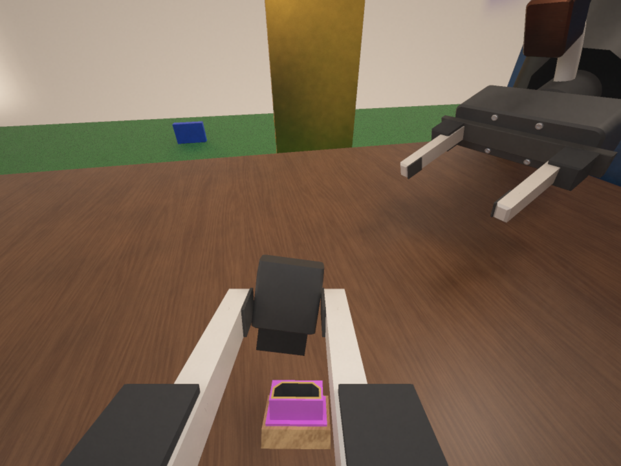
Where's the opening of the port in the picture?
(296, 389)

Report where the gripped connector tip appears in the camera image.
(281, 348)

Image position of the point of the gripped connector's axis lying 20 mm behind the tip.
(286, 309)

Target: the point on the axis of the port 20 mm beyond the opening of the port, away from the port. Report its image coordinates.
(296, 357)

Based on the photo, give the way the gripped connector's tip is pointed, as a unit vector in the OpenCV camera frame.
[-0.14, 0.98, 0.17]

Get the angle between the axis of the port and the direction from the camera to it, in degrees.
43

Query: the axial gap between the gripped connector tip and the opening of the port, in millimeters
27.9

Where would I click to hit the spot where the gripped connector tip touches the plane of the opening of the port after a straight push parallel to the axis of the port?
(282, 394)

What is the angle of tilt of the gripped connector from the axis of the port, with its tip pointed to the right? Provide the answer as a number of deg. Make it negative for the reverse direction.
-8

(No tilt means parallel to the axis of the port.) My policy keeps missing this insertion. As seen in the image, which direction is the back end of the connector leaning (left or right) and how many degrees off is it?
Right, 8 degrees

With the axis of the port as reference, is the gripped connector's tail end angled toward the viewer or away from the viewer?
Away

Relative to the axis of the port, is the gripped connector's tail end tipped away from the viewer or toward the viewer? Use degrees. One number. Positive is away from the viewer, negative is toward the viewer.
5

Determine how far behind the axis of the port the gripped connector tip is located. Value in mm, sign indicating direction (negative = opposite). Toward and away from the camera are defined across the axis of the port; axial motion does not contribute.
-2.2

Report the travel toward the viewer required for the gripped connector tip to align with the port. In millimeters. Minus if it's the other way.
-2.2

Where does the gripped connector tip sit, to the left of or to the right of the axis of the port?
Left

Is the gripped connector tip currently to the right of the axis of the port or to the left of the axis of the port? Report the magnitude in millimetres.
7.1 mm left
